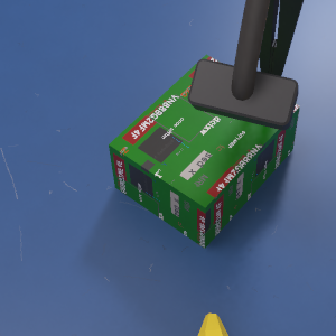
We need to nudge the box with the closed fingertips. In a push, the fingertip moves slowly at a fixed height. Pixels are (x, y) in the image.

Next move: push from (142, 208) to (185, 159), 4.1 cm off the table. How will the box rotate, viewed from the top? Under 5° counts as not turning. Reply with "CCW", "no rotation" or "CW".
no rotation
